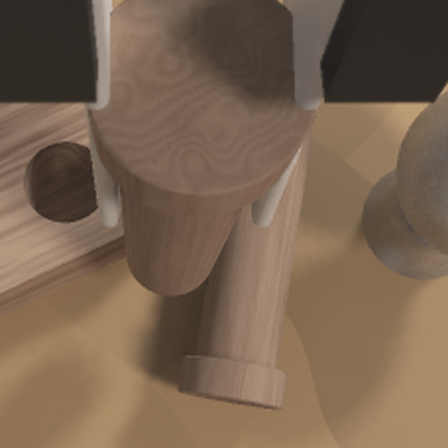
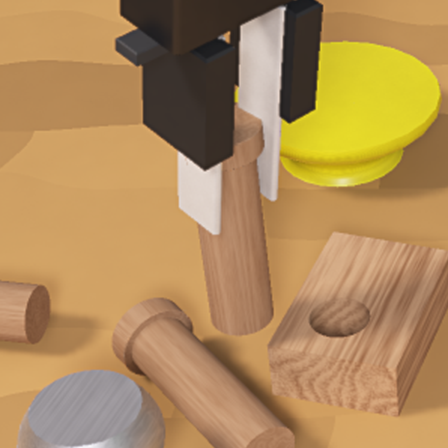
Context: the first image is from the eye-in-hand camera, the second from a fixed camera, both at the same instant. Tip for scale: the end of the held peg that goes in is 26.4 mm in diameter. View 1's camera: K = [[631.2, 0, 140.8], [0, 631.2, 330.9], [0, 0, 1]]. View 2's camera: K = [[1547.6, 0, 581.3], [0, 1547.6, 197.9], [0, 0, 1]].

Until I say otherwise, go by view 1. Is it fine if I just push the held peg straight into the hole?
No. Shift the held peg 29.1 mm left and 28.8 mm farther from the camera. Then slide it straight in.
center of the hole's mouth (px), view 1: [65, 182]
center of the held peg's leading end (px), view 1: [170, 252]
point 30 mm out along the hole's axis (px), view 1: [52, 141]
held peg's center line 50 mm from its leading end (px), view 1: [181, 194]
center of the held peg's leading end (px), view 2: [242, 315]
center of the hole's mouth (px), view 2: [339, 317]
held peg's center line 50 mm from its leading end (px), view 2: [230, 222]
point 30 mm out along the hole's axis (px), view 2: [335, 263]
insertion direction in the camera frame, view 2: [-0.03, 0.81, 0.59]
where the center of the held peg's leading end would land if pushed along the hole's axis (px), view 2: [244, 330]
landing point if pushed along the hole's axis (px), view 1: [169, 259]
